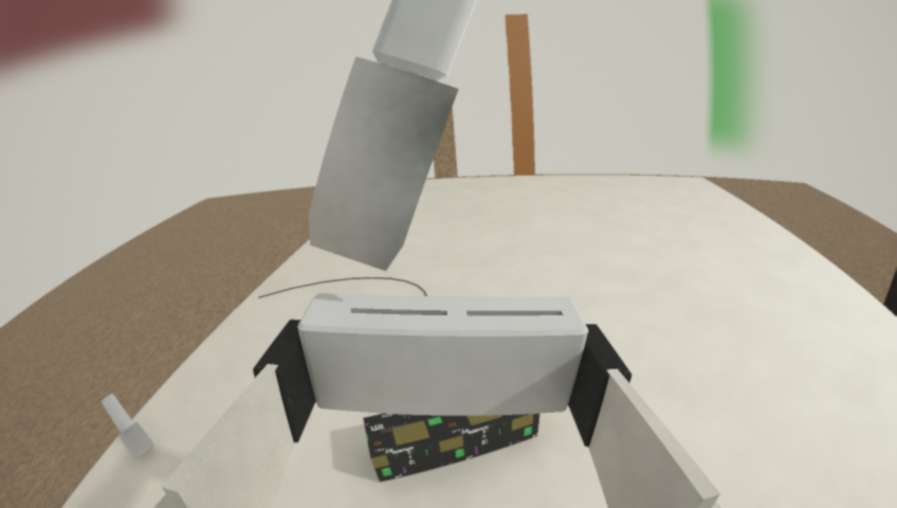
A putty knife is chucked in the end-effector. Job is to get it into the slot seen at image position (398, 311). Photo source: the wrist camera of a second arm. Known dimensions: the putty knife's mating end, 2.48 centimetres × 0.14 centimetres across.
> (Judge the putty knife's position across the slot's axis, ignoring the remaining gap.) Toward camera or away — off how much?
4 mm away from the camera.
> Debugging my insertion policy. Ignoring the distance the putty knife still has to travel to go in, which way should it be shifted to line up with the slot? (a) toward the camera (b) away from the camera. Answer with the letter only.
a
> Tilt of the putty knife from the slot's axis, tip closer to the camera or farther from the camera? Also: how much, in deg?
1 degree closer
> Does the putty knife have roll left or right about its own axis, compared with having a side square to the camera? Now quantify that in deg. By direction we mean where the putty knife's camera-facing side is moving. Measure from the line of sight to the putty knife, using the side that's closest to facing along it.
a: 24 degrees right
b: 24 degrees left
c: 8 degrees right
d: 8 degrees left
d
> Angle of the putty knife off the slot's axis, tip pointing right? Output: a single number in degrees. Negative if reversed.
-19
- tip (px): [347, 257]
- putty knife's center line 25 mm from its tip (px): [375, 162]
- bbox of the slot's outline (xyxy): [349, 307, 447, 315]
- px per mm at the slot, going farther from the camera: 2.1
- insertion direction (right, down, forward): [-0.02, 0.91, 0.42]
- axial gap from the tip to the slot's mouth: 15 mm
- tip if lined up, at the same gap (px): [395, 261]
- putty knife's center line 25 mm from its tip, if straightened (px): [340, 159]
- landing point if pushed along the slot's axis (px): [353, 306]
